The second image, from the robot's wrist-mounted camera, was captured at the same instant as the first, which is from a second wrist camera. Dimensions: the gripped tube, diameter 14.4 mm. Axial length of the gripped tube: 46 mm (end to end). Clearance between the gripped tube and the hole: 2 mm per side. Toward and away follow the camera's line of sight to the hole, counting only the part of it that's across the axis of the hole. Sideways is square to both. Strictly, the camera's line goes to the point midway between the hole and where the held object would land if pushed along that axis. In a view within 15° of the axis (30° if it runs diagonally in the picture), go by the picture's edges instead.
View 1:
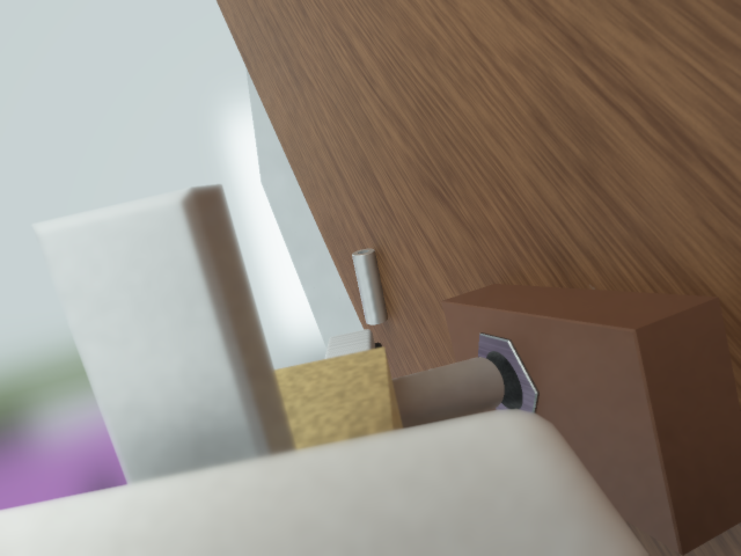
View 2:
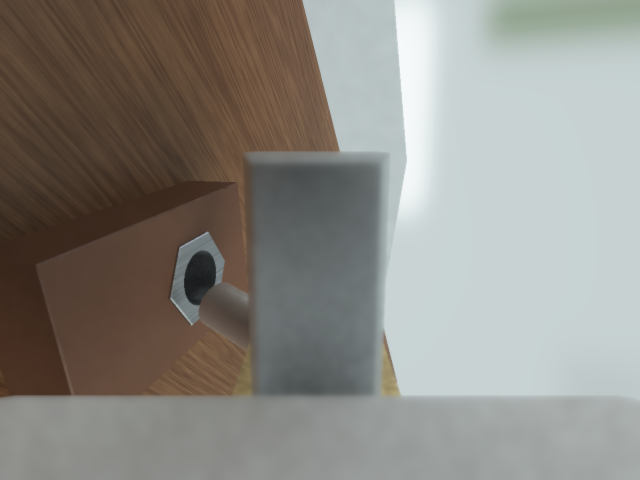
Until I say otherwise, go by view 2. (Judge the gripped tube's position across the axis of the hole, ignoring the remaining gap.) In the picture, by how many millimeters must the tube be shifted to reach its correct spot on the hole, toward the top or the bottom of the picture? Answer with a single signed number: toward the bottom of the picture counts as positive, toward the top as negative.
-7.6 mm
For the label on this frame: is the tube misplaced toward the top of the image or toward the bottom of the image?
Bottom
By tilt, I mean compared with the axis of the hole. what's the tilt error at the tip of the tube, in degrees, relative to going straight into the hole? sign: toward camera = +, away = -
-10°
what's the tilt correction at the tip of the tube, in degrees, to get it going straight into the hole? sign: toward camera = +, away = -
+10°
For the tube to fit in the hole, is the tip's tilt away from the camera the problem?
Yes
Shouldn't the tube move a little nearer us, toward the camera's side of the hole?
No
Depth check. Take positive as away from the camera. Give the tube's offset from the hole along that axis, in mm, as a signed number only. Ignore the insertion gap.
-4.1
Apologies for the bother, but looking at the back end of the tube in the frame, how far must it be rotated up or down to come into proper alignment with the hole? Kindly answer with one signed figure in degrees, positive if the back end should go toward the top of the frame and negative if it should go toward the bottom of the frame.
+17°
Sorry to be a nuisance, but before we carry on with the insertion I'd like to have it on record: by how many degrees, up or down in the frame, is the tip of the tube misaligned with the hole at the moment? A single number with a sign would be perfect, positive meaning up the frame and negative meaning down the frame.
+17°
